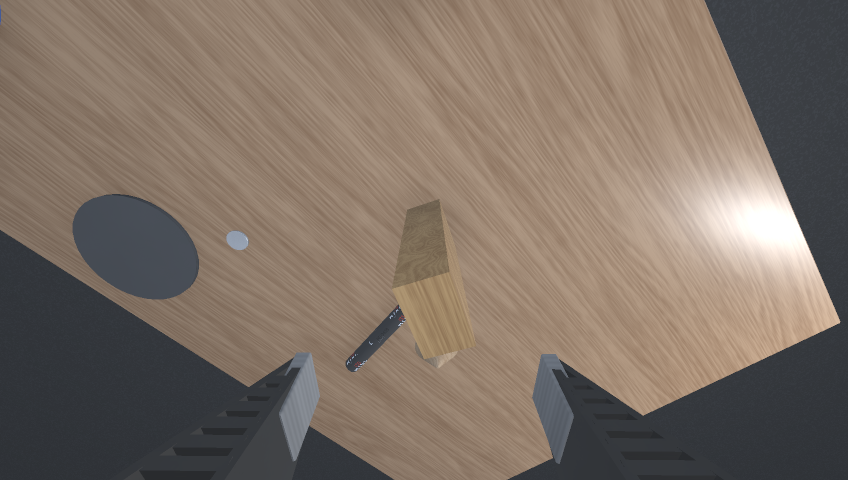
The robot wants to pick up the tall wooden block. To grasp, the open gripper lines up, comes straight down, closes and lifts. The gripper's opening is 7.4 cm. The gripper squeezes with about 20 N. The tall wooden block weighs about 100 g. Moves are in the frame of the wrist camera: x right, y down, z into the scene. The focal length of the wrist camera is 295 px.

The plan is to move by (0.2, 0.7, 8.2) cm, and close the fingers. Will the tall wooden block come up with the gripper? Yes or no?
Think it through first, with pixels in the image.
Open fingertips: (368, 324) and (488, 325)
Their height above the table: 9.8 cm
Way in: clear.
The fingers overlap it by 2.5 cm from their tips.
Width at the pads: 3.3 cm
Once gripped, the pads press on it about 5° from head-on.
Weight: about 100 g
Center of mass: (433, 261), 2.2 cm horizontally from the middle of where it's gripped
The pads can hold that.
Answer: Yes

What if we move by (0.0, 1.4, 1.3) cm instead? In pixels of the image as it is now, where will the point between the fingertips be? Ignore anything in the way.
(425, 397)

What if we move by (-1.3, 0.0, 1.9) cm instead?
(393, 353)
